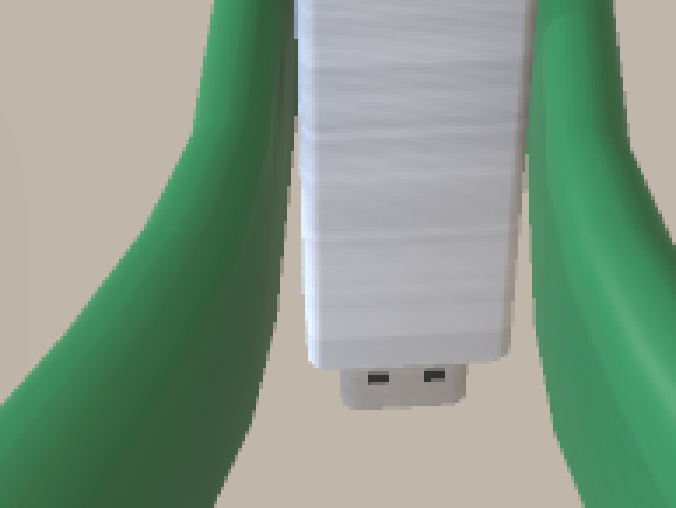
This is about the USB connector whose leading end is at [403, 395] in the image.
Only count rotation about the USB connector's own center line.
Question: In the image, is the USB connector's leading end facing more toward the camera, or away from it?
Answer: Away
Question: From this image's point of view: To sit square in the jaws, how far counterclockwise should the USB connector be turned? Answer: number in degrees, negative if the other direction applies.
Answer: -6
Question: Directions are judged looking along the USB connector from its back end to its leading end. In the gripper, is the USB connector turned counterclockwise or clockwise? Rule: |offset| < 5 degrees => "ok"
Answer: Counterclockwise
